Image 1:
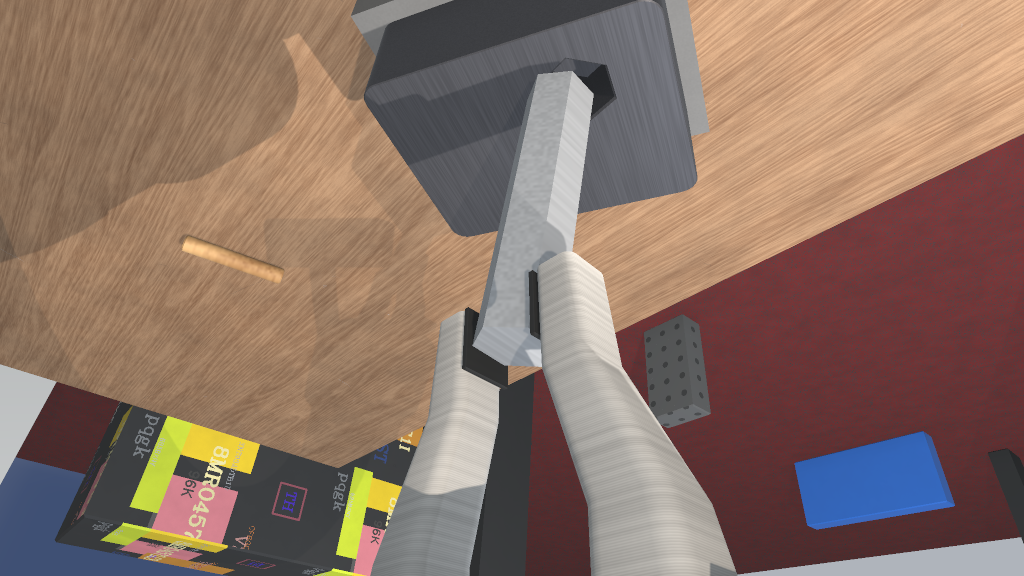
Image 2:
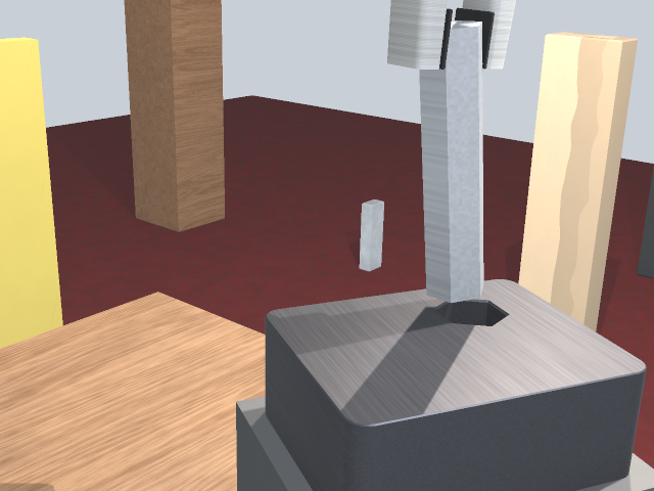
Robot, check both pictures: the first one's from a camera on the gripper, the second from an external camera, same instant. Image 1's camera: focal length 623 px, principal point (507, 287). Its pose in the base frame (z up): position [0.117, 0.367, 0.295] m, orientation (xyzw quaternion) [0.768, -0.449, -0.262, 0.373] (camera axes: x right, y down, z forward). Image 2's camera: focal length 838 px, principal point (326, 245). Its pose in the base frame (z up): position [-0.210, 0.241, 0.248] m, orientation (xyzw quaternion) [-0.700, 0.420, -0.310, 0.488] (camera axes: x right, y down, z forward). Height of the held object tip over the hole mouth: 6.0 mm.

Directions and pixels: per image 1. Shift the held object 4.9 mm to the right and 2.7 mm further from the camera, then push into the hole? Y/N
No. Tilt the held object's tail end 5.7 degrees to the right, pivoting on its tip. Roll it 21.9 degrees clockwise, as seen from its tail end. Then make that move, and slide it straight in.
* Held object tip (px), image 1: (560, 97)
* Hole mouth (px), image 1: (577, 91)
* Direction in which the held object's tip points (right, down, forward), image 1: [0.16, -0.82, 0.55]
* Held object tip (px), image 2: (455, 289)
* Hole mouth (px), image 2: (471, 311)
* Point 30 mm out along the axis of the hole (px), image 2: (479, 218)
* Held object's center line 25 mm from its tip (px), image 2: (453, 213)
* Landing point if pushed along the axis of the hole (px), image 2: (453, 307)
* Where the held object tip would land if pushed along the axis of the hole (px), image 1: (560, 83)
